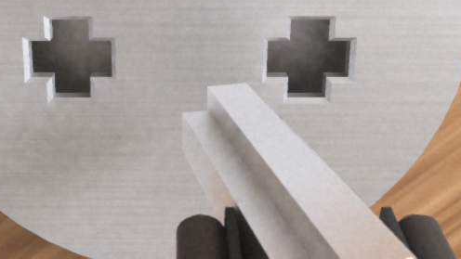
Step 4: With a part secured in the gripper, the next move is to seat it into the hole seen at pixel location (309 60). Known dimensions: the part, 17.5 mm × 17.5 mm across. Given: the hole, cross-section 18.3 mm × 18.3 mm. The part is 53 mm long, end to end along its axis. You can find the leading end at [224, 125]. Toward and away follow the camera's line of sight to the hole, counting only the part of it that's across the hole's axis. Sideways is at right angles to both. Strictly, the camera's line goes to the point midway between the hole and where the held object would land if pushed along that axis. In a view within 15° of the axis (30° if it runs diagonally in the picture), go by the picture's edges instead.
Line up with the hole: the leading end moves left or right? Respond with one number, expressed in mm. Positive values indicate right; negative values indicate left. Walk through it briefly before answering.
Leading end at [224, 125], hole at [309, 60]
Gap along the axis ≈ 16.9 mm
Pushed straight in, it lands at [217, 91]
Its miss has a component of 96.6 px left
Scale that way ≈ 4.52 px/mm
Offset = 96.6 / 4.52 = 21.4 mm
Answer: 21.4
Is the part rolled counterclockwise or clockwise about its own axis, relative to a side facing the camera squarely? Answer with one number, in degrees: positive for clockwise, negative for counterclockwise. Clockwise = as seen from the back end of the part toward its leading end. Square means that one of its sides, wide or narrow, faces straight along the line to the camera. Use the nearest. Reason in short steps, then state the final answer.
Across its leading end, its midline runs from [185, 129] to [262, 120]
Square to the camera, that would run from [191, 149] to [256, 100]
So it's rolled about 34° clockwise
Answer: 34
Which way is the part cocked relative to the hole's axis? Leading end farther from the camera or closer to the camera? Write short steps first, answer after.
If it were straight, the part would be seen about 26° from end-on
It's seen about 32° from end-on
Its back end leans 32 - 26 = 6° farther from the camera, so its leading end points closer to the camera
Answer: closer
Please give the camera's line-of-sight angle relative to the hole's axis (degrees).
24
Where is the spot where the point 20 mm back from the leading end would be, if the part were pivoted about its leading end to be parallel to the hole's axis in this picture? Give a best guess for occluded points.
[235, 179]
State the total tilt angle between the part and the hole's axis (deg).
13
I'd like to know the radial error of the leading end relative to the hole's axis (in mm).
21.4
